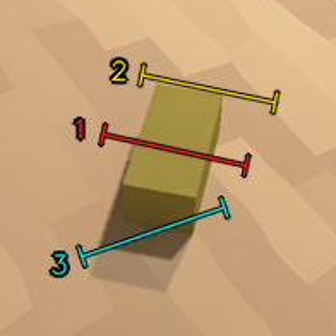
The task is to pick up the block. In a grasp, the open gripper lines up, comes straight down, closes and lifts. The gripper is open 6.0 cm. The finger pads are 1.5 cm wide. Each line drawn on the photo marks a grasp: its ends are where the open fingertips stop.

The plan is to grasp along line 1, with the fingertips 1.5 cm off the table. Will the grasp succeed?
Yes.
